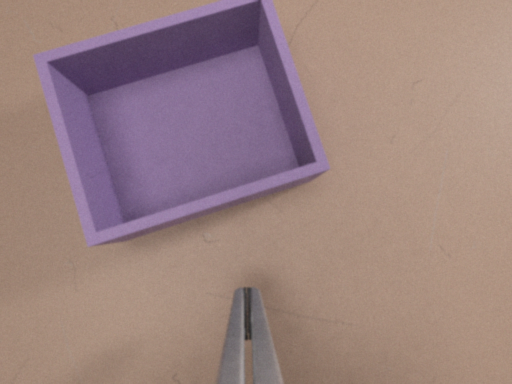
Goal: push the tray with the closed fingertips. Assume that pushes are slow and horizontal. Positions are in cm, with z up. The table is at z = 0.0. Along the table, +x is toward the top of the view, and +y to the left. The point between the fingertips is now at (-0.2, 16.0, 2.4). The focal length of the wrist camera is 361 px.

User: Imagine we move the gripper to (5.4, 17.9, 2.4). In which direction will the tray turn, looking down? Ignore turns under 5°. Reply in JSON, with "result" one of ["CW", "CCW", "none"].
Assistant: {"result": "none"}

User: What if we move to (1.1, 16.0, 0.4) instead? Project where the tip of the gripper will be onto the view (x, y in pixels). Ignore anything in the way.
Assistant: (246, 252)

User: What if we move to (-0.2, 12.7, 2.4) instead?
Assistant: (330, 289)

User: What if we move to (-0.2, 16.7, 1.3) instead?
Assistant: (230, 285)

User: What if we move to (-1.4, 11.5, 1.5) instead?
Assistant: (354, 314)

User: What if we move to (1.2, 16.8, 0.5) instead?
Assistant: (229, 251)

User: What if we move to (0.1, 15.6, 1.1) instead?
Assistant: (257, 276)
